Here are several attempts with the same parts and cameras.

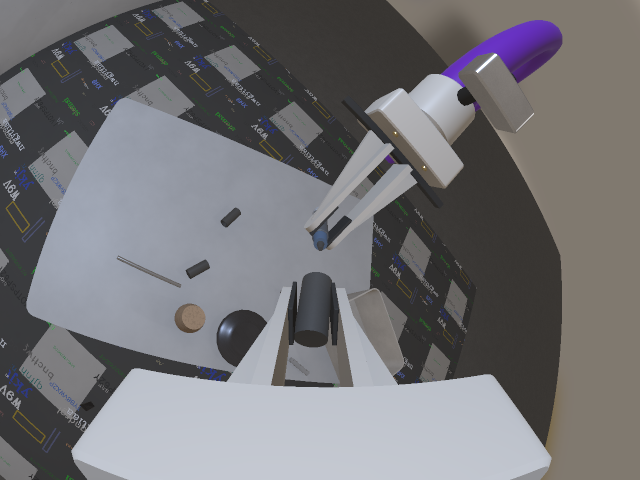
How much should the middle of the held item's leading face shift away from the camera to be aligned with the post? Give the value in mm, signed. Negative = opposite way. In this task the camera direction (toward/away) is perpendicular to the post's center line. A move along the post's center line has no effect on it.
4
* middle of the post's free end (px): [320, 249]
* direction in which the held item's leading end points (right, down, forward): [0.08, -0.66, 0.75]

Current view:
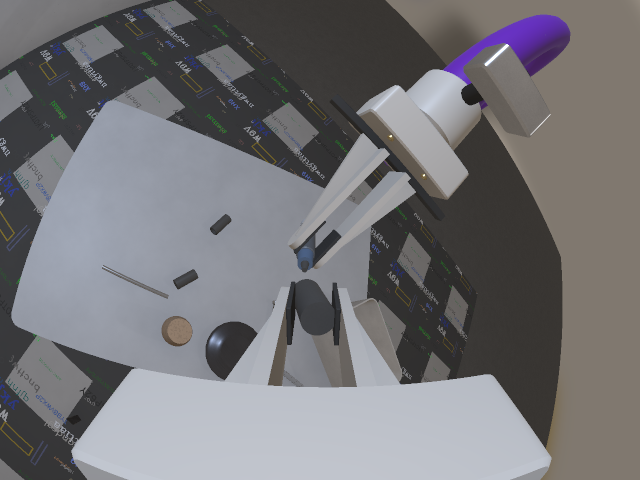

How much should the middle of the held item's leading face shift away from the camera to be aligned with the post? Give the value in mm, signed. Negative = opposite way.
-2
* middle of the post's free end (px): [304, 270]
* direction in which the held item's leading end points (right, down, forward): [-0.20, -0.16, 0.97]

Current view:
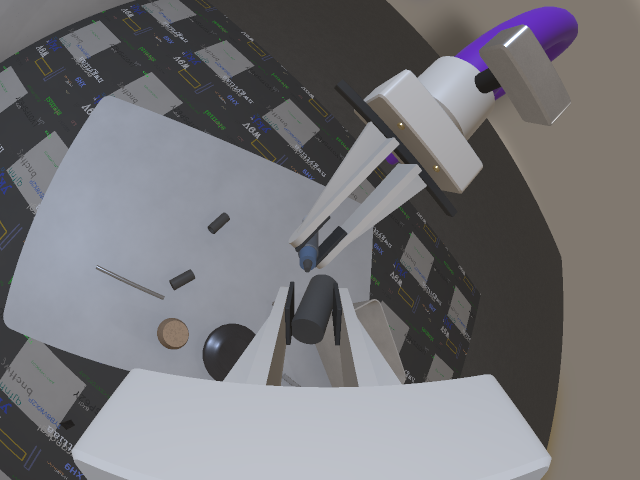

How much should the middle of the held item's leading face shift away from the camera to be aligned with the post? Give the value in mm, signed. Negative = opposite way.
-7
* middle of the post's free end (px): [307, 270]
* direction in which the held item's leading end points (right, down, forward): [0.23, -0.46, 0.86]

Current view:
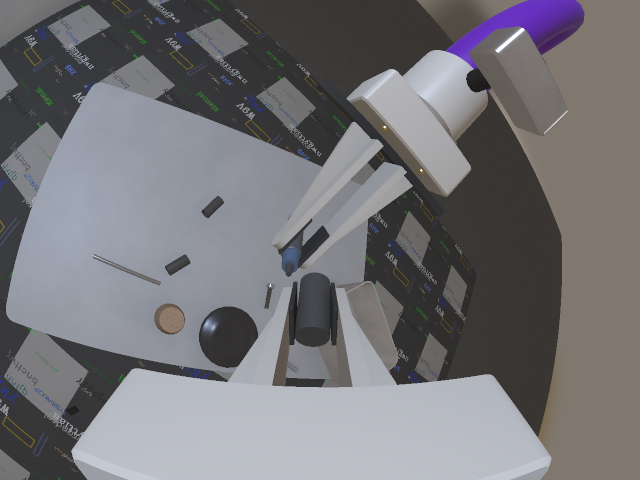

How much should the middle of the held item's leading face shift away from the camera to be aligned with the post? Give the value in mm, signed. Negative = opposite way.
2
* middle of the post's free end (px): [288, 274]
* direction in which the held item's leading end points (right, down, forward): [0.03, -0.59, 0.81]

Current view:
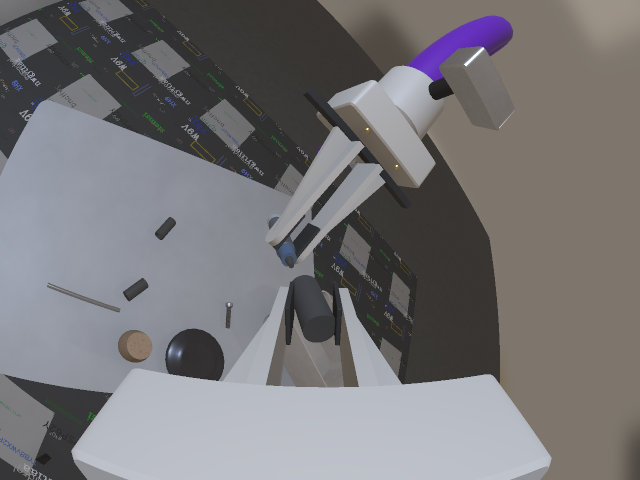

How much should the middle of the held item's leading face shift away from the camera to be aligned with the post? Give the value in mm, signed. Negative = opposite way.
-4
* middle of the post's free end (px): [291, 265]
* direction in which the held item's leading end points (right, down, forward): [-0.26, -0.40, 0.88]

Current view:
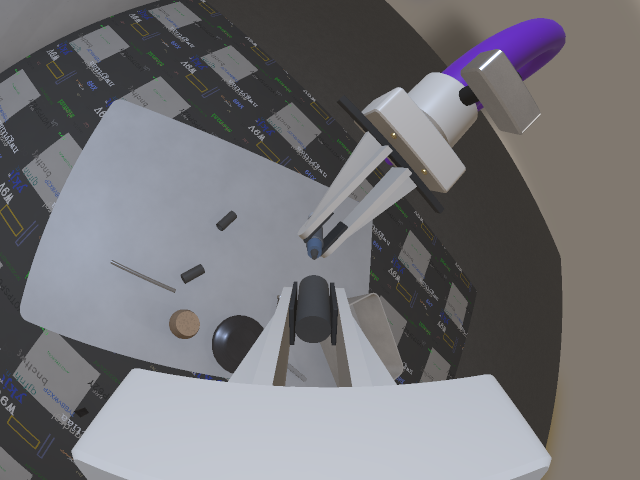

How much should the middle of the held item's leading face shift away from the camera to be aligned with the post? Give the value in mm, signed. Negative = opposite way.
0
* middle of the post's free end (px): [314, 257]
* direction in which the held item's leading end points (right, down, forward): [-0.01, -0.40, 0.92]

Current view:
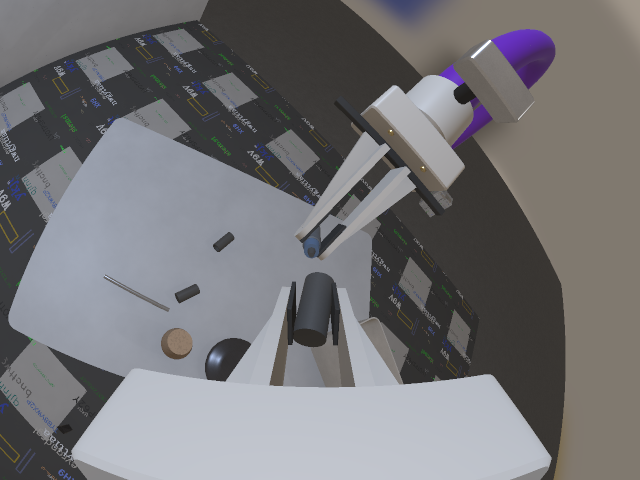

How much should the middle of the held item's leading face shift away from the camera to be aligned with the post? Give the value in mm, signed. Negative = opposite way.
-6
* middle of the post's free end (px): [311, 255]
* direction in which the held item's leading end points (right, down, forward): [0.14, -0.63, 0.76]

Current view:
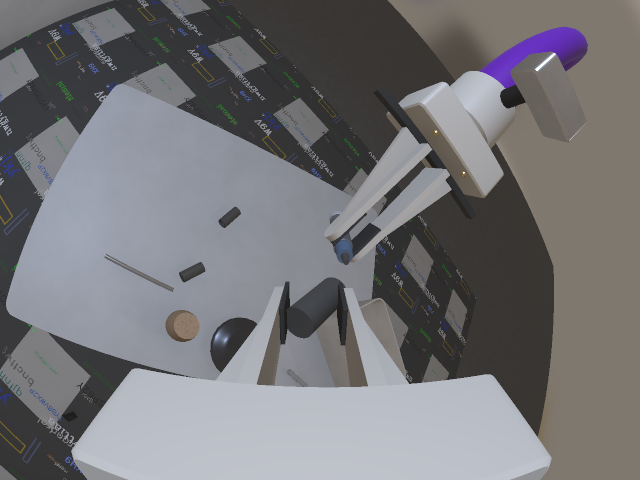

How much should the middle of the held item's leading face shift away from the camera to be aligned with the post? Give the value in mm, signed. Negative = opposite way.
-7
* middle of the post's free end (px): [346, 262]
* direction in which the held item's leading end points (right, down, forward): [0.49, -0.28, 0.82]
